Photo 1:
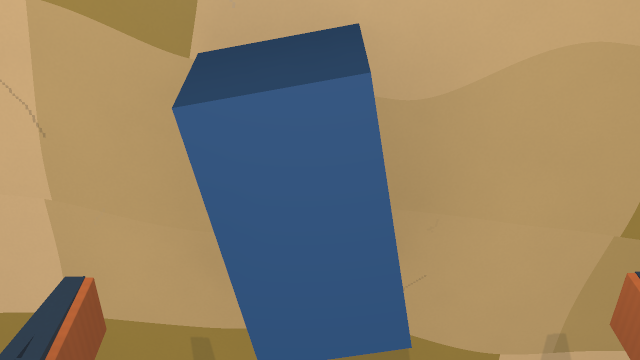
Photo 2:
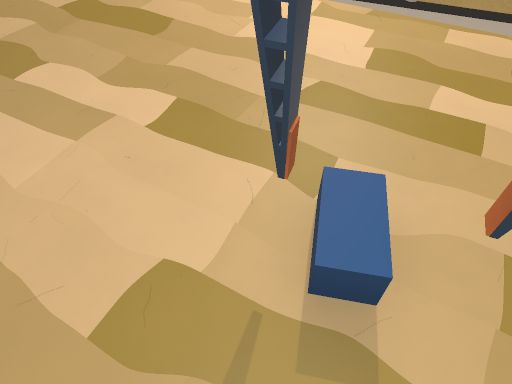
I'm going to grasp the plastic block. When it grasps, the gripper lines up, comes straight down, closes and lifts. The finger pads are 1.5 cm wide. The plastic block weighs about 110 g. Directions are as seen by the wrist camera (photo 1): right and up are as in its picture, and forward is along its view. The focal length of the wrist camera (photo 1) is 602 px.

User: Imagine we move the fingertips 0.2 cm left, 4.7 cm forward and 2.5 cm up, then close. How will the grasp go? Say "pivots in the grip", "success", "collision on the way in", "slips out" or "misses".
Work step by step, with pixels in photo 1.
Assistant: Open fingertips: (153, 182) and (529, 180)
Their height above the table: 0.3 cm
Way in: clear.
The fingers overlap it by 3.2 cm from their tips.
Width at the pads: 4.4 cm
Once gripped, the pads press on it about 5° from head-on.
Weight: about 110 g
Center of mass: (307, 204), 0.2 cm horizontally from the middle of where it's gripped
The pads can hold that.
Answer: success
